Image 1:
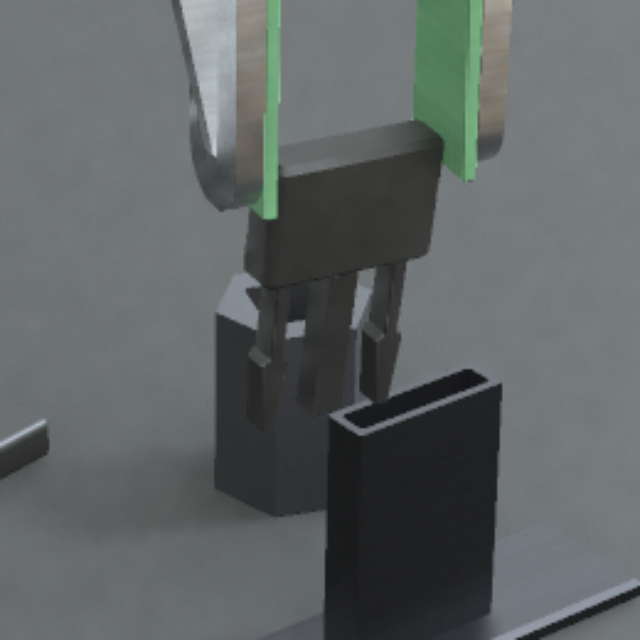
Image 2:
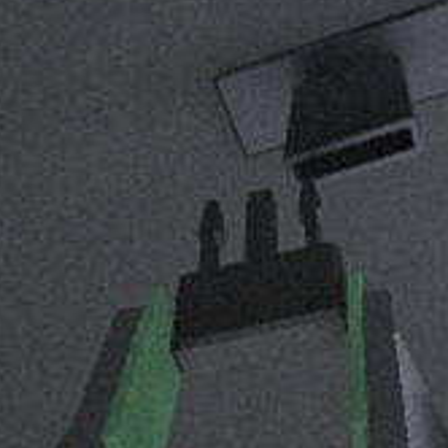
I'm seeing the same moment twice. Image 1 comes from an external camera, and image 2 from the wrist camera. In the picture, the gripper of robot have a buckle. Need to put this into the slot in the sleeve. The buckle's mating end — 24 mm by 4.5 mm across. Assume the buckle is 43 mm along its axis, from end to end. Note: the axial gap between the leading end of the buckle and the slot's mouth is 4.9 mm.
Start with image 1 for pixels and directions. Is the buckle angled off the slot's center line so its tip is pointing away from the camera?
yes
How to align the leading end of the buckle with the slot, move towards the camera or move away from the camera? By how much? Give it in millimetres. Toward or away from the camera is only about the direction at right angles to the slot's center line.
13 mm away
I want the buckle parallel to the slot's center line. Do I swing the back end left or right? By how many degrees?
5 degrees left
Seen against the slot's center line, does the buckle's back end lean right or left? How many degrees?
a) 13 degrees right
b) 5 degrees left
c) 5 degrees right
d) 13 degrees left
c
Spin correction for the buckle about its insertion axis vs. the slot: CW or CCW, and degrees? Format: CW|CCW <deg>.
CCW 6
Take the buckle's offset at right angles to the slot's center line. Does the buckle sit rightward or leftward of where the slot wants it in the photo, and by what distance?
Leftward, 14 mm
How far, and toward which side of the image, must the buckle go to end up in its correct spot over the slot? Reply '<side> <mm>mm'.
right 14mm
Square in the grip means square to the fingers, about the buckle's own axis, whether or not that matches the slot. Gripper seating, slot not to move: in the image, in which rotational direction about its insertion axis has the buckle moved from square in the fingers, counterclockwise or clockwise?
Counterclockwise
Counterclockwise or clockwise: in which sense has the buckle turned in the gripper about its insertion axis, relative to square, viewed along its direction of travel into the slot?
Counterclockwise
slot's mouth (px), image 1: [416, 398]
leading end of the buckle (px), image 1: [317, 408]
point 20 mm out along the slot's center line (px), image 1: [420, 277]
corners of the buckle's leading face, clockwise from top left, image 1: [245, 415], [371, 386], [388, 401], [261, 431]
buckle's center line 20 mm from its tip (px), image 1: [332, 288]
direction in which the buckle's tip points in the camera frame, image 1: [-0.09, 0.86, 0.50]
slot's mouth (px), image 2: [353, 155]
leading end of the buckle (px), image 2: [261, 198]
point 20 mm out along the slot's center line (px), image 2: [355, 204]
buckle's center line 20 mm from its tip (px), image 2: [261, 258]
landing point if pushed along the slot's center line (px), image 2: [263, 186]
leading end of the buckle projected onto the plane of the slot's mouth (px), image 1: [316, 438]
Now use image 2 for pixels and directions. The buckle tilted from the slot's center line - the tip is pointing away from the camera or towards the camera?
towards
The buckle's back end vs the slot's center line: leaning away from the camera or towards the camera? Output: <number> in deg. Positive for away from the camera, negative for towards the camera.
+3
